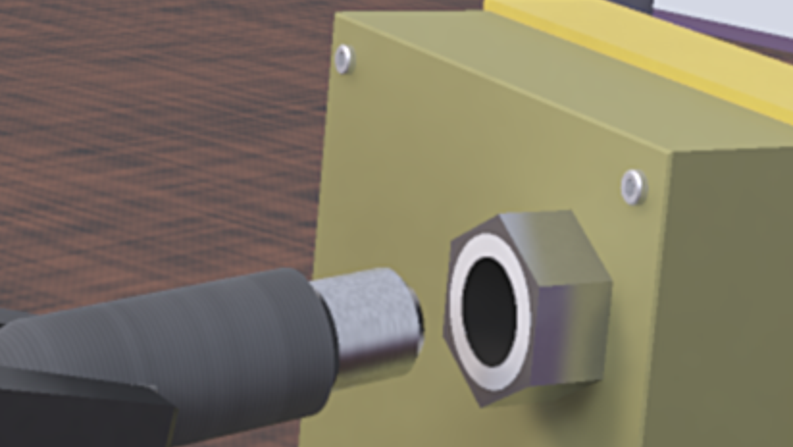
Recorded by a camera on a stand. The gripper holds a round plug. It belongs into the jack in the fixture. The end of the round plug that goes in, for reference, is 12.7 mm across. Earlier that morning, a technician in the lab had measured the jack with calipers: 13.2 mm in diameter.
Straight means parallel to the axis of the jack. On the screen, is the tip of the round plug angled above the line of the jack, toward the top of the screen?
Yes
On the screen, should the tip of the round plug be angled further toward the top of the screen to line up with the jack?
No
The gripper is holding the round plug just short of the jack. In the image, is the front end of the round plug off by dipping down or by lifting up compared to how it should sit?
up
